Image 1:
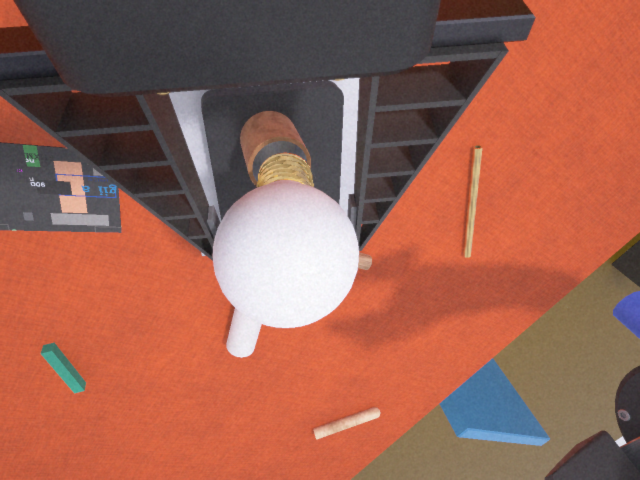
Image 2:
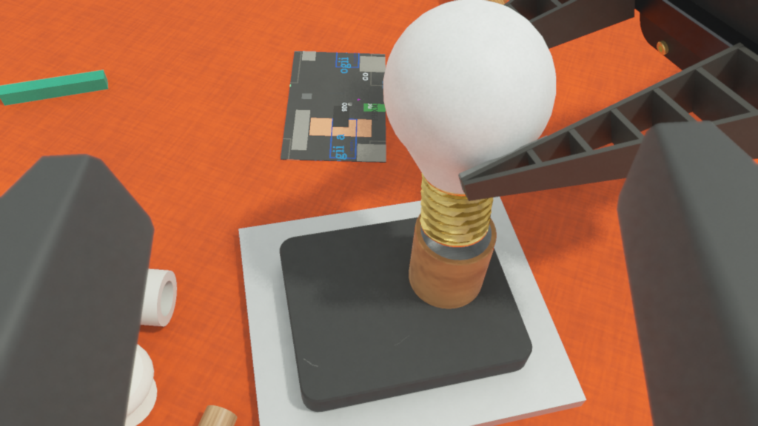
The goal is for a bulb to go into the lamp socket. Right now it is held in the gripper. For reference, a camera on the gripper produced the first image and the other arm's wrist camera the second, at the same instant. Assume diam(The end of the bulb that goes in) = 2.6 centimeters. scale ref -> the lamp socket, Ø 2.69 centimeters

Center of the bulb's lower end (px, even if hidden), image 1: x=285, y=176
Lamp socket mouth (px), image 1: x=280, y=167
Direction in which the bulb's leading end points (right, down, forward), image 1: [-0.08, -0.62, 0.78]
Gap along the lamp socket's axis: 5.9 mm
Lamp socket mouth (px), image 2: x=456, y=230
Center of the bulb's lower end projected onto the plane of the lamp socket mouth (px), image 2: x=452, y=233
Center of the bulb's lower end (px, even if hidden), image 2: x=454, y=224
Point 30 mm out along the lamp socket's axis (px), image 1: x=293, y=199
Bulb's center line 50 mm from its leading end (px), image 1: x=286, y=241
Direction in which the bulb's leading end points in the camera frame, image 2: [0.00, 0.74, 0.67]

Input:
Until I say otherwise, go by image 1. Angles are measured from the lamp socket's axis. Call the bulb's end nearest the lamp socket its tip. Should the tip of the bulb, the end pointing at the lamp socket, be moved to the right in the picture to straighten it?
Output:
No

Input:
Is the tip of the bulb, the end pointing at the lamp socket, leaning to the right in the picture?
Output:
Yes

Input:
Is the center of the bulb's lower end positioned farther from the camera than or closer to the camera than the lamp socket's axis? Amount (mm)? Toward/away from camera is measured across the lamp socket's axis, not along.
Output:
Farther, 2.1 mm

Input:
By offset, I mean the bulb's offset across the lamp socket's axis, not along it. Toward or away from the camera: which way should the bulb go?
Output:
Toward the camera
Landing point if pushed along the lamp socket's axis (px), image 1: x=282, y=170
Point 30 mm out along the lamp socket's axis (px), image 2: x=467, y=178
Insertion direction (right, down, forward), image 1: [-0.26, -0.60, 0.76]
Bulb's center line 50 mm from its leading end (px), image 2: x=466, y=109

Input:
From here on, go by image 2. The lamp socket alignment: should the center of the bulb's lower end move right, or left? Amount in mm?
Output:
Right, 1.1 mm

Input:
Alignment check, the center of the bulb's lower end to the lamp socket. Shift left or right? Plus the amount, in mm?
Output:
Right, 1.1 mm
